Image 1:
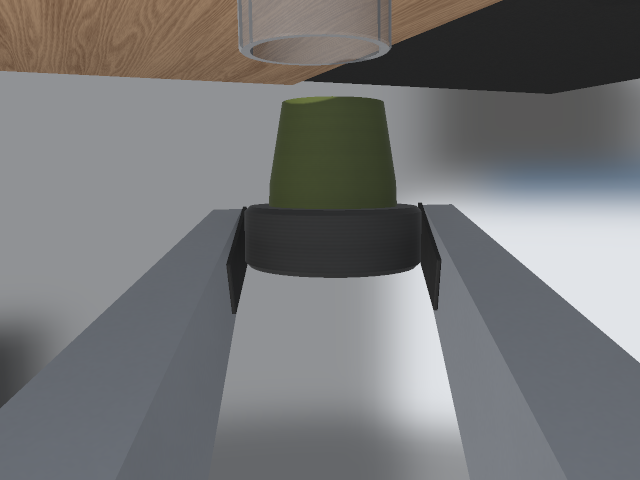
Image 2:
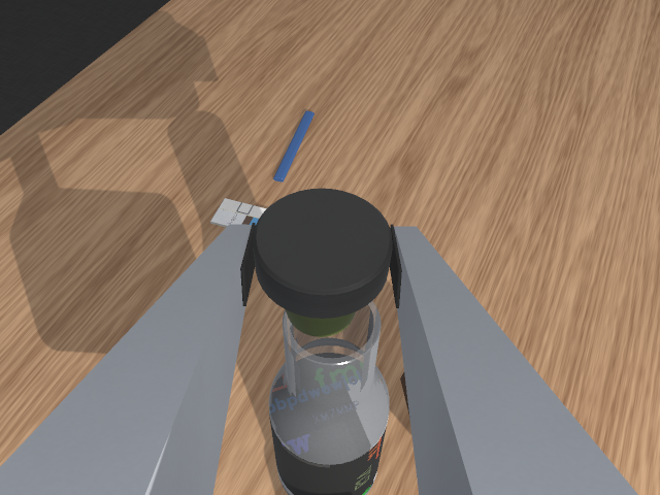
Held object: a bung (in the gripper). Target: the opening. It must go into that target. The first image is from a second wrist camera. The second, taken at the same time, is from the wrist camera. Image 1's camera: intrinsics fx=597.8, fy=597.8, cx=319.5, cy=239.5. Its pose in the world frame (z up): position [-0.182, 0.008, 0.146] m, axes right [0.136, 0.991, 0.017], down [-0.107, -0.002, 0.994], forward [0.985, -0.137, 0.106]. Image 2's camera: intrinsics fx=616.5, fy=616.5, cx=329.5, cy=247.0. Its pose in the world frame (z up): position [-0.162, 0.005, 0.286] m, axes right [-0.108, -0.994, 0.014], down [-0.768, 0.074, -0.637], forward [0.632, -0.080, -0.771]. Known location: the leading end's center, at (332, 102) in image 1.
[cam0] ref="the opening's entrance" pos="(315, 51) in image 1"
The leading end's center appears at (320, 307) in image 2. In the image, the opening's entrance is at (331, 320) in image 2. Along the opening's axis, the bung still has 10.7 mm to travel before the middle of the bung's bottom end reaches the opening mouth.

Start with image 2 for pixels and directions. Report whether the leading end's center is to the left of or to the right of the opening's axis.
left
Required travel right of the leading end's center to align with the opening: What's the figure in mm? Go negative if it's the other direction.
+3.5
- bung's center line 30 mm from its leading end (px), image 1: (332, 248)
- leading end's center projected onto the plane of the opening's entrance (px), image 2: (320, 326)
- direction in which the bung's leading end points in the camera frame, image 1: [0.00, -0.99, -0.11]
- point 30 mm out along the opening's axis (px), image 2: (333, 262)
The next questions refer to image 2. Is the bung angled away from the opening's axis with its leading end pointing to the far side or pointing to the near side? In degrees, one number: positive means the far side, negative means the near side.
0
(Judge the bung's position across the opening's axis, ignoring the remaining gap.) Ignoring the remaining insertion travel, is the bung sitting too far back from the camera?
No.
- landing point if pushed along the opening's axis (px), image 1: (332, 49)
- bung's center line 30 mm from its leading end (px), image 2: (322, 243)
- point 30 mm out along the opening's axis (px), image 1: (317, 197)
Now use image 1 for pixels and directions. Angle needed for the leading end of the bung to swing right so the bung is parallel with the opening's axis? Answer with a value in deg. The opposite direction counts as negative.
-1
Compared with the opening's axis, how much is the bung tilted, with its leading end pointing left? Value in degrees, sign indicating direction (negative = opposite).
-1
